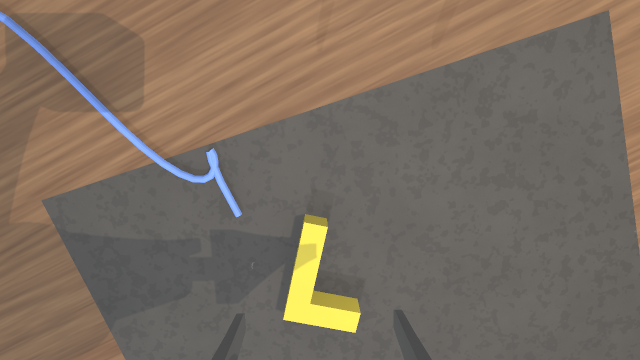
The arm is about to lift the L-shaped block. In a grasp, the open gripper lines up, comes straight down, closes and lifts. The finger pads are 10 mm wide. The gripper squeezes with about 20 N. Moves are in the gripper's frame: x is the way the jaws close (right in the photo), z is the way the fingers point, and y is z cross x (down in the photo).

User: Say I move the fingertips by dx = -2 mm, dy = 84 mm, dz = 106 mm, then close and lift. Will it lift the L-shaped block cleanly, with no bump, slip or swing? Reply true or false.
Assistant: false

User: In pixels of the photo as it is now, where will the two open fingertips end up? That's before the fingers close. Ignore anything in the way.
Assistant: (278, 328) and (357, 326)

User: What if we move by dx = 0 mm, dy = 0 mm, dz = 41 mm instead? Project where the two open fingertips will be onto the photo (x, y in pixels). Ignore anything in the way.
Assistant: (260, 274) and (376, 272)

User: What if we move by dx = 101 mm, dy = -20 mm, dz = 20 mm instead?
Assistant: (455, 255) and (587, 252)

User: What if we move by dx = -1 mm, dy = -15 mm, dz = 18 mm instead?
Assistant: (248, 269) and (382, 266)

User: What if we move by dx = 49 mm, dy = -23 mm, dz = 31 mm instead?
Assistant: (347, 242) and (472, 240)
